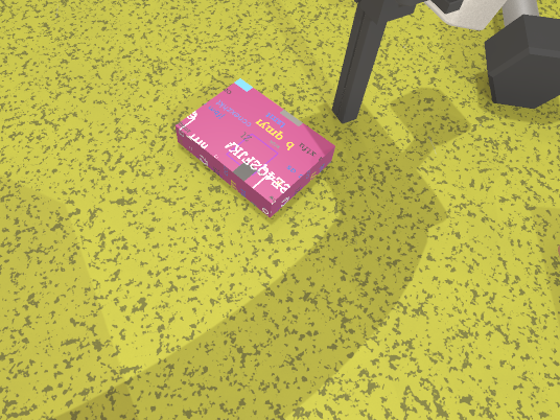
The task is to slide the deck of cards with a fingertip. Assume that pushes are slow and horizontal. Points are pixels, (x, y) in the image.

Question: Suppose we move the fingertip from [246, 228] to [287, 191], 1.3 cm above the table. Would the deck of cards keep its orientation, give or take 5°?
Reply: No
